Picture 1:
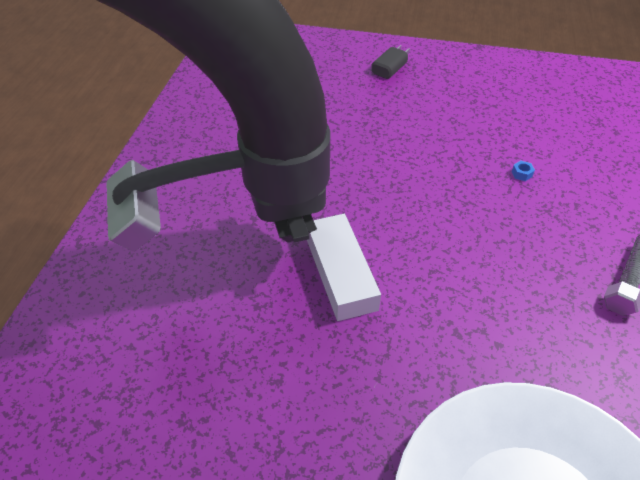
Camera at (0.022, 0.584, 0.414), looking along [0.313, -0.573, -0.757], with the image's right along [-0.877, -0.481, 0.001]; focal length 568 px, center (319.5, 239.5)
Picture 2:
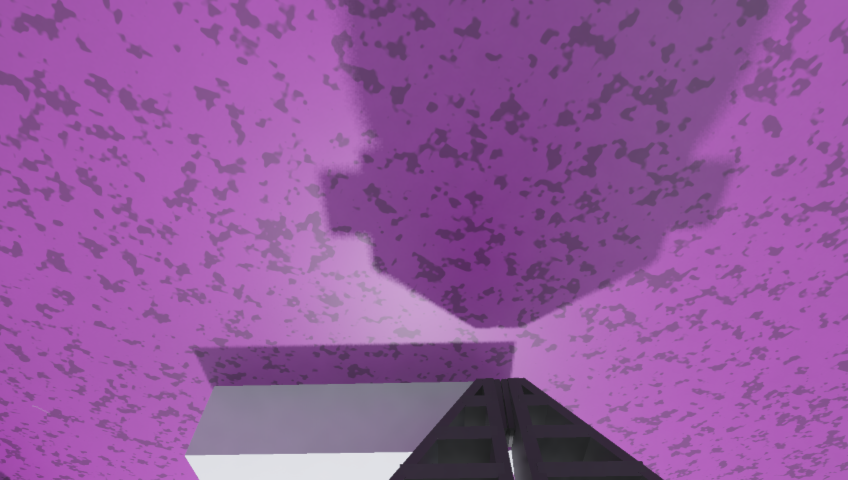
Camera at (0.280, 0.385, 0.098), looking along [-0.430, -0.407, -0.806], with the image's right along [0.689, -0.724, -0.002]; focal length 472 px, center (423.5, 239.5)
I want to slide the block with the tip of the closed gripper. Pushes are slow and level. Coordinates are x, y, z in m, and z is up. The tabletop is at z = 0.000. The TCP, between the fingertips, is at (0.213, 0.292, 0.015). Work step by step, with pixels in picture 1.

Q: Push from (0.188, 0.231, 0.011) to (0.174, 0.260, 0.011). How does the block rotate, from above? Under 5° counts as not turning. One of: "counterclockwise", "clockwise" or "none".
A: Center of mass: (341, 264)
Path: (343, 207) to (342, 231)
The line of the push goes through the center of mass.
That leaves almost no lever to turn it.
Answer: none
